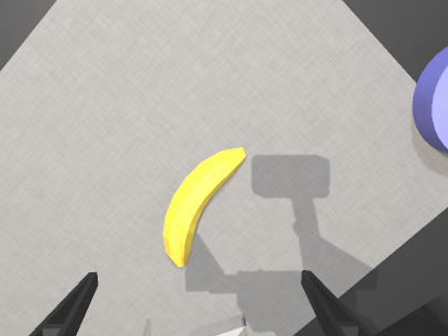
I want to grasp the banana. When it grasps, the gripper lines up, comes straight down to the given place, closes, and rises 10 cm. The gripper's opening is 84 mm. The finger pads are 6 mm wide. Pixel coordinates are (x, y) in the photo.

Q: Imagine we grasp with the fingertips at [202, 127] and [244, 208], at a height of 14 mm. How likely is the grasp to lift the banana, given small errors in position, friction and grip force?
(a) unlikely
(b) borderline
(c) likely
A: b
